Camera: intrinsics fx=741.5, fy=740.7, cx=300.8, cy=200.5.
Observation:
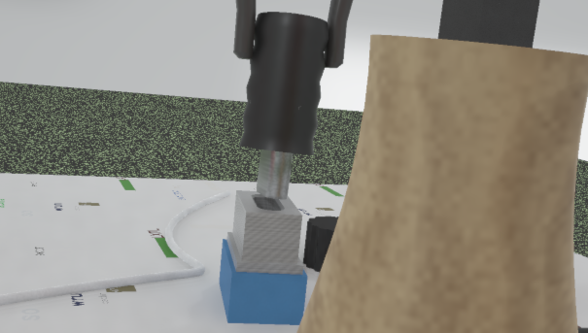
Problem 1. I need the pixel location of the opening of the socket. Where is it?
(267, 202)

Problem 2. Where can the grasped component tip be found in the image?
(271, 195)

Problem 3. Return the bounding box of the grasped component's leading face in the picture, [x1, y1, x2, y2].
[256, 191, 286, 199]

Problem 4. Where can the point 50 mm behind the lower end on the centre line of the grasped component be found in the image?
(286, 68)

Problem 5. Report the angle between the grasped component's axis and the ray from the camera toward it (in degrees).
84.9°

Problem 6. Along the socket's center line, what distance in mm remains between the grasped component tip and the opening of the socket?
3.3 mm

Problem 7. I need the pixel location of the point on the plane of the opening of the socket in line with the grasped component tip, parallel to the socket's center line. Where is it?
(270, 203)

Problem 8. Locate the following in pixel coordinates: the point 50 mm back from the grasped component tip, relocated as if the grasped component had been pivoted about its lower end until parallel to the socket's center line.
(283, 67)

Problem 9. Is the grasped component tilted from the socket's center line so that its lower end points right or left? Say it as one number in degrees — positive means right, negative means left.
-1.5

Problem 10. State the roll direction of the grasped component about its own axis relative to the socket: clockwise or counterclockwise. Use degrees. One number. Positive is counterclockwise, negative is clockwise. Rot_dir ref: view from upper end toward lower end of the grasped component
3.3

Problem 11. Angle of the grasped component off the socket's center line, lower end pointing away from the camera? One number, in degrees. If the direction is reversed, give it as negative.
-6.2

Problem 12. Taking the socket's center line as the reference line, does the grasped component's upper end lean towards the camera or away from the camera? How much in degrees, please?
away, 6.2°
